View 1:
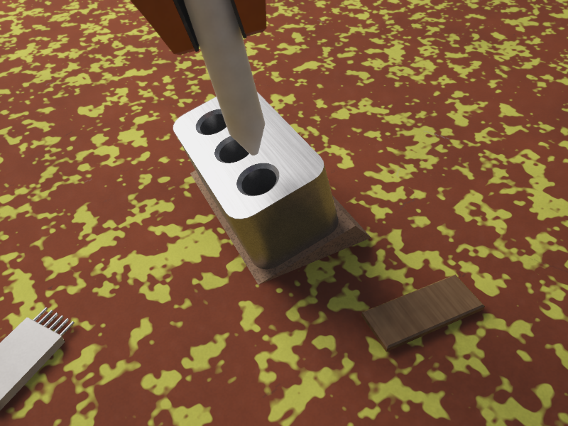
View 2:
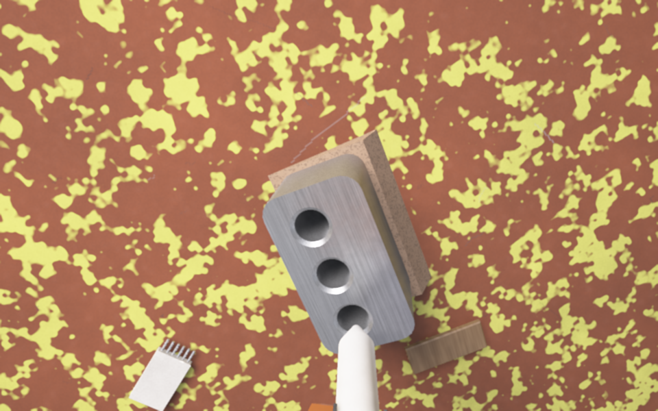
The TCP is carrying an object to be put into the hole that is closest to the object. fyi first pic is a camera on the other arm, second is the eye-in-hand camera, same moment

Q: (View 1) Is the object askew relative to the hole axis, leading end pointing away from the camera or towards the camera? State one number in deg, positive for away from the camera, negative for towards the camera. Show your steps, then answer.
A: If it were straight, the object would be seen about 50° from end-on
It's seen about 51° from end-on
Its rear end leans 51 - 50 = 1° away from the camera, so its leading end points towards the camera
Answer: -1

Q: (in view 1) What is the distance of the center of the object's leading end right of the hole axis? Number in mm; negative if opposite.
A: 2.4

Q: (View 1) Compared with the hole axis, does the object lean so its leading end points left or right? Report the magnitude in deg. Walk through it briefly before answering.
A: Leading end at (254, 152)
30 mm back along its center line: (230, 73)
If it were straight, that would be at (223, 77)
The difference has a component of 7.6 px right
At about 3.5 px/mm, that's 7.6 / 3.5 = 2.2 mm
Its rear end leans asin(2.2 / 30) = 4° that way, so its leading end points left
Answer: Left, 4 deg

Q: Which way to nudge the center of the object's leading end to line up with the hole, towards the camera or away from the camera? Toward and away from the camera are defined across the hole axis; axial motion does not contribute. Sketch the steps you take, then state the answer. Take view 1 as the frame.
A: View 1: leading end at (254, 152), hole at (257, 179)
View 2: leading end at (356, 328), hole at (352, 320)
Let g be the gap along the axis, d the offset away from view 1's camera, and s the offset to the right in view 1
s ≈ 2.4 mm
In view 1 it looks 8.6 mm out along the axis: 0.73 g + 0.69 d - 0.01 s = 8.6
In view 2 it looks 2.5 mm out along the axis: 0.58 g - 0.78 d - 0.22 s = 2.5
Solving: g = 9.1 mm, d = 2.9 mm
Answer: Towards
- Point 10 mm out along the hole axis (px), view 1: (249, 158)
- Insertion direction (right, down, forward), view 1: [0.26, 0.61, 0.75]
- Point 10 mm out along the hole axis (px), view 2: (351, 337)
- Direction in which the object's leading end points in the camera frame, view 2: [0.05, -0.31, 0.95]
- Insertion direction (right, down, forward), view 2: [0.12, -0.34, 0.93]
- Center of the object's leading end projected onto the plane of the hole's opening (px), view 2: (357, 313)
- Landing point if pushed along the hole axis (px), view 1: (261, 171)
